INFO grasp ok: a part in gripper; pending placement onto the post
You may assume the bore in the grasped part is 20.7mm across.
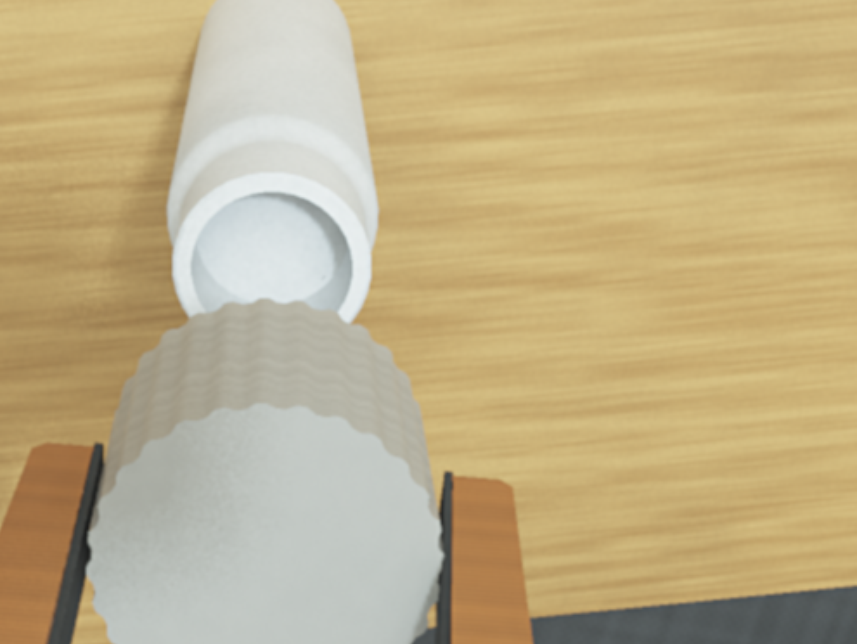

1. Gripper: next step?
It's lined up and straight, so guide it straight on.
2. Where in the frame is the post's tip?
(272, 268)
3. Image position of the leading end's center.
(268, 442)
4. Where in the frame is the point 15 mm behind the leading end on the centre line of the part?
(267, 532)
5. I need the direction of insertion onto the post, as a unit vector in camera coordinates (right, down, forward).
[-0.05, -0.36, 0.93]
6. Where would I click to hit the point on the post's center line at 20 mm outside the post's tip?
(270, 344)
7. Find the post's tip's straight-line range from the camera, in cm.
18.0 cm
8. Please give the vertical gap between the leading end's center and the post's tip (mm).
40 mm
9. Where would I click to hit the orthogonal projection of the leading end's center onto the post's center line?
(269, 441)
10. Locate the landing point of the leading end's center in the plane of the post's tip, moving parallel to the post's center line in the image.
(271, 269)
